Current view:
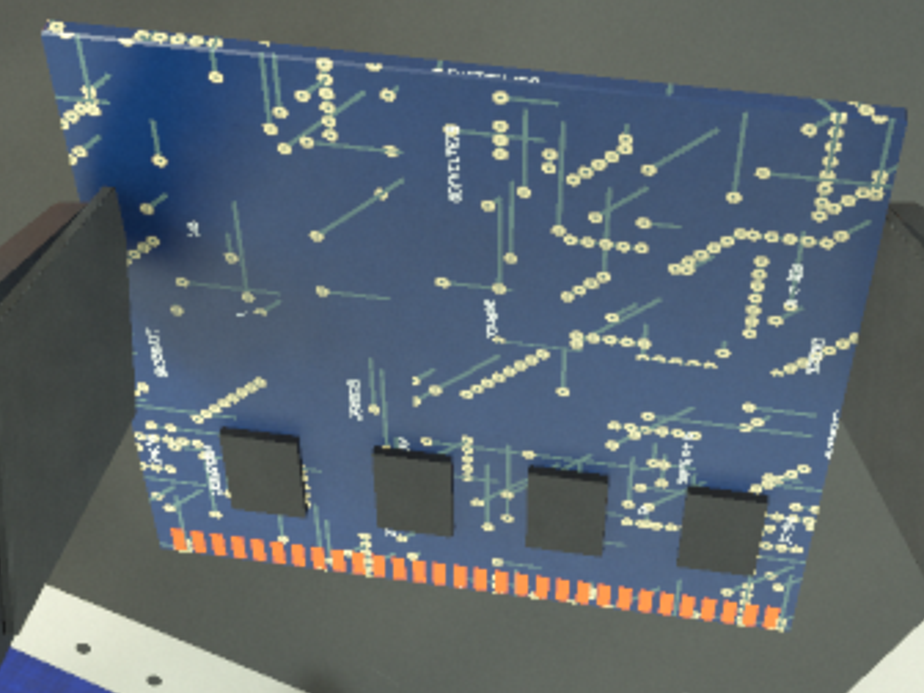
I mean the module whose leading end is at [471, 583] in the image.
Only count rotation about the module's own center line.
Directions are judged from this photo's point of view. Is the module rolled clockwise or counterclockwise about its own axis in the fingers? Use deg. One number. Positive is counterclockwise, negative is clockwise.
-9
